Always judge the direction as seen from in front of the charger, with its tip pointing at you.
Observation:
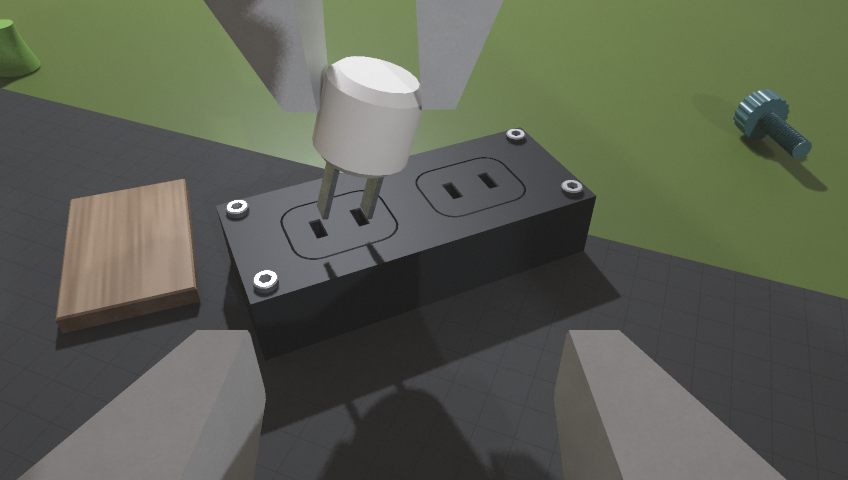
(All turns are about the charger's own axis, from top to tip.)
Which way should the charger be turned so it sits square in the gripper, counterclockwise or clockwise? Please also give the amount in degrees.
25° counterclockwise
